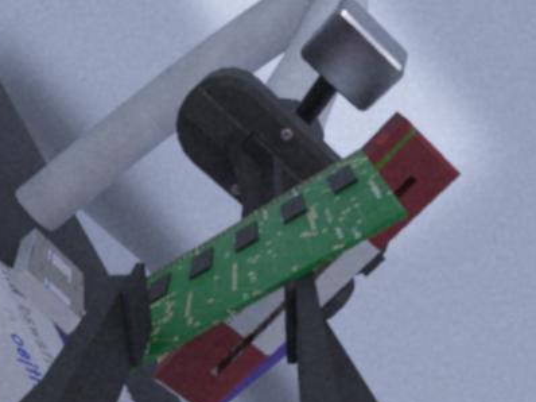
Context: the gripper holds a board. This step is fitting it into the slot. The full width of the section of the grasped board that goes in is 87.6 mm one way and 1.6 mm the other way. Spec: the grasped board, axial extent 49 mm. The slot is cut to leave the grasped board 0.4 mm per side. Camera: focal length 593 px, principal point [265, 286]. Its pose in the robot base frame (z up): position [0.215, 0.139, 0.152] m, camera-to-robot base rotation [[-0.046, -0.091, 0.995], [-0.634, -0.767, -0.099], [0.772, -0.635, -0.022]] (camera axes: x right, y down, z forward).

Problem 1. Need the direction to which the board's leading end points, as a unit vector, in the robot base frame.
[0.93, 0.28, 0.24]
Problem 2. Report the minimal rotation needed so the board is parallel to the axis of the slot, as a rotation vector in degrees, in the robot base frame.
[1, 0, -3]
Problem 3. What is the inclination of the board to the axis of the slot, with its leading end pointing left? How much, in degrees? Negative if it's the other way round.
2
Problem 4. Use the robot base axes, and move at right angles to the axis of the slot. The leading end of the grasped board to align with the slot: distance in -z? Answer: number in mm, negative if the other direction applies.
-7.6
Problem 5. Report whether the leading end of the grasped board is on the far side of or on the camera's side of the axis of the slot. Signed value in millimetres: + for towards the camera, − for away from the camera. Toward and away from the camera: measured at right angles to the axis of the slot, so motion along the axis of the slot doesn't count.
18.5
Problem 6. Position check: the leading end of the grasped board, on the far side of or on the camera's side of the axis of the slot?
Camera's side
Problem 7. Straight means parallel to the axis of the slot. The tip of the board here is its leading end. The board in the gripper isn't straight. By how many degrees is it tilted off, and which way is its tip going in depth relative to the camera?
2°, tip toward the camera
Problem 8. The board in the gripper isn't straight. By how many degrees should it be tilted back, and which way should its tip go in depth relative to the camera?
2°, tip away from the camera
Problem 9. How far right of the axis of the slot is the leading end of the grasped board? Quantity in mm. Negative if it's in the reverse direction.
-23.9
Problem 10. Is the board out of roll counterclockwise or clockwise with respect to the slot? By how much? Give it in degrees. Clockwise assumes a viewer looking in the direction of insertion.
Clockwise, 16°
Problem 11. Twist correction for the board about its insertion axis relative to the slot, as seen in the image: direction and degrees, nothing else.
counterclockwise 16°
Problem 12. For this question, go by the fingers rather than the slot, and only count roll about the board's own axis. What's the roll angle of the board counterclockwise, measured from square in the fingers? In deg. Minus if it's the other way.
30
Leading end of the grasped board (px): [225, 232]
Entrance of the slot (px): [306, 283]
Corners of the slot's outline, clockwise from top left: [213, 369], [408, 178], [413, 184], [219, 373]
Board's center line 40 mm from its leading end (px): [221, 298]
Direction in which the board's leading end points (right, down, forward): [-0.04, -0.45, 0.89]
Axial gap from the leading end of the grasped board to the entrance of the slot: 5.4 mm
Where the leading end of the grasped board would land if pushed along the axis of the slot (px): [226, 225]
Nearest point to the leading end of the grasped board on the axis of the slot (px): [307, 291]
